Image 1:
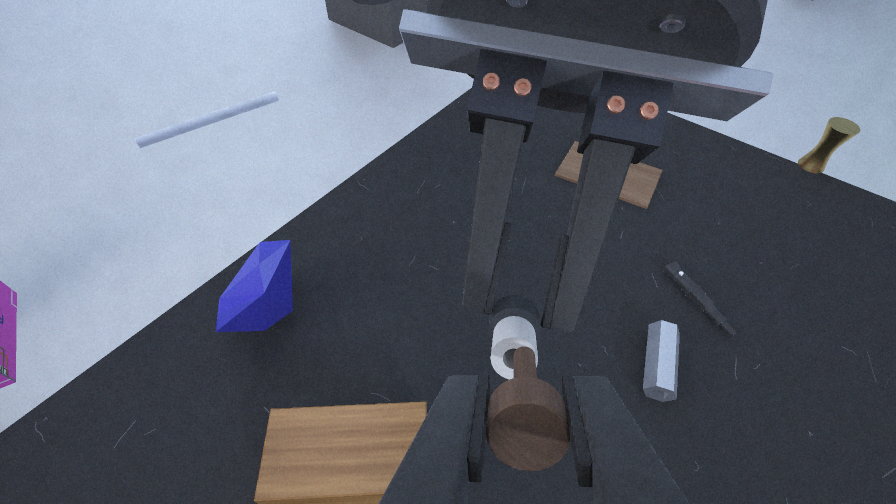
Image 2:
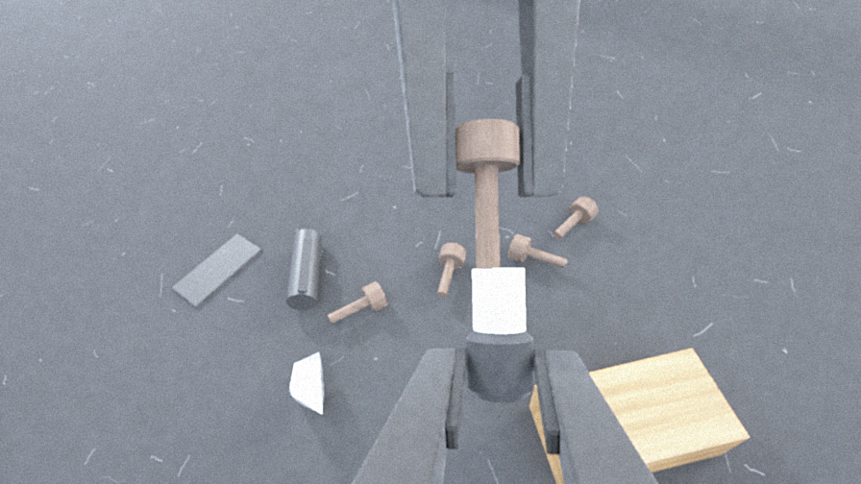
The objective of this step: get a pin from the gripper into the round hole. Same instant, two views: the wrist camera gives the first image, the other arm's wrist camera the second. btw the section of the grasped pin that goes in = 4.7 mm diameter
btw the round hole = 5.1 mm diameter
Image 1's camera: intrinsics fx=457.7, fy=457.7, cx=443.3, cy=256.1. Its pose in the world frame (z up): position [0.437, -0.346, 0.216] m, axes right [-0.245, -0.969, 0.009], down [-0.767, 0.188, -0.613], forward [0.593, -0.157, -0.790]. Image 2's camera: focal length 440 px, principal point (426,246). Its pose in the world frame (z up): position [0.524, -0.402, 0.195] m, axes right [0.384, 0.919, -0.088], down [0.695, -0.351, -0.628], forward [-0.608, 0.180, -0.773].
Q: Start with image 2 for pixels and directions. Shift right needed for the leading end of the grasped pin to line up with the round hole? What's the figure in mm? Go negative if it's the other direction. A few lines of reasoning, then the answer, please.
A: Tip at (488,268), round hole at (497,268)
Gap along the axis ≈ 0.2 mm
Pushed straight in, it lands at (488,269)
Its miss has a component of 9.9 px left
Scale that way ≈ 4.88 px/mm
Offset = 9.9 / 4.88 = 2.0 mm
Answer: 2.0

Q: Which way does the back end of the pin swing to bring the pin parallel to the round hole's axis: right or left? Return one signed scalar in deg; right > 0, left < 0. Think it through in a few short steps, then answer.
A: Tip at (488,268)
20 mm back along its center line: (486,172)
If it were straight, that would be at (486,172)
The difference has a component of 0.0 px left
At about 4.86 px/mm, that's 0.0 / 4.86 = 0.0 mm
Its back end leans asin(0.0 / 20) = 0° that way
Answer: 0

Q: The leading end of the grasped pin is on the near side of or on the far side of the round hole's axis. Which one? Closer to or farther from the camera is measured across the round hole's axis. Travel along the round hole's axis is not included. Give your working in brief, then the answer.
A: Image 2: tip at (488,268), round hole at (497,268)
Image 1: tip at (524,355), round hole at (514,358)
Let g be the gap along the axis, d the offset away from image 2's camera, and s the offset to the right in image 2
s ≈ -2.0 mm
In image 2 it looks 0.1 mm out along the axis: 1.0 g + 0.01 d = 0.1
In image 1 it looks -0.7 mm out along the axis: 0.46 g + 0.87 d - 0.18 s = -0.7
Solving: g = 0.1 mm, d = -1.3 mm
Answer: Near side
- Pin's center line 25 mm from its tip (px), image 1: (526,422)
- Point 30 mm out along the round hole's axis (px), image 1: (513,444)
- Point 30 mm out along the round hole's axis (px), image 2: (494,126)
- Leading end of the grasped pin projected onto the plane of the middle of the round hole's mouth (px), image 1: (524,355)
